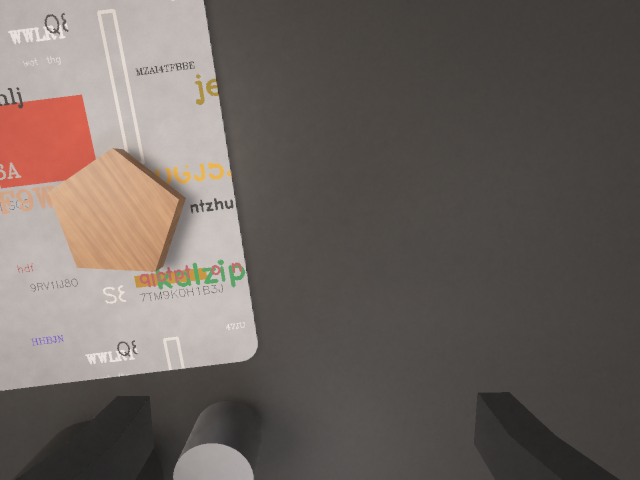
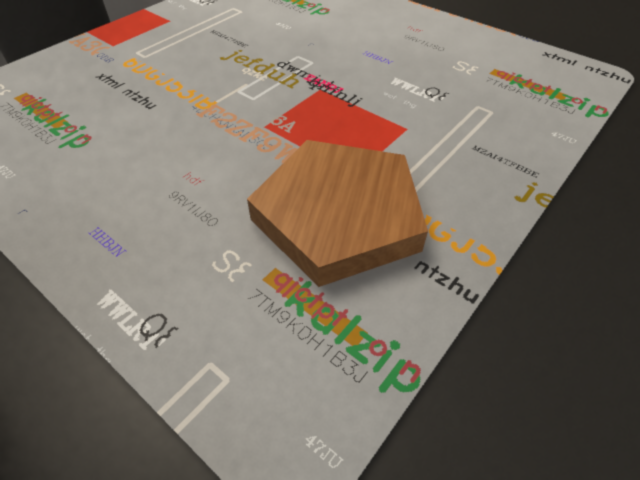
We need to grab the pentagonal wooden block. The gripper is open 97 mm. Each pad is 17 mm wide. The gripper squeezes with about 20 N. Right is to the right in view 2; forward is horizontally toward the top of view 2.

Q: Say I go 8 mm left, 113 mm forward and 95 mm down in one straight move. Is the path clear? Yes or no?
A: Yes
